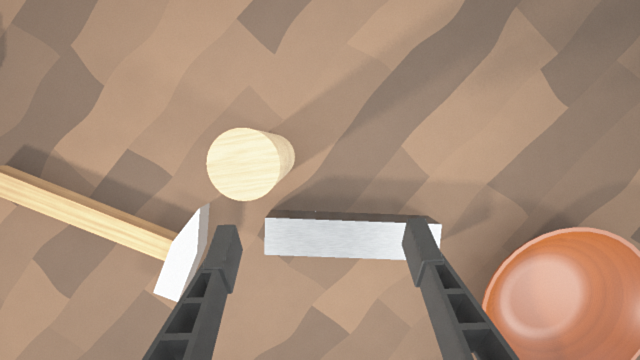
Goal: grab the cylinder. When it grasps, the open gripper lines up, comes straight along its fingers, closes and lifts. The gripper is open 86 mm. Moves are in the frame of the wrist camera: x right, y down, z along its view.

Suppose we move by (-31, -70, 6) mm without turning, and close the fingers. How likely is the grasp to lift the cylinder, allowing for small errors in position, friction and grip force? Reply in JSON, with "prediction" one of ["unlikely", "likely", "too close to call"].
{"prediction": "unlikely"}
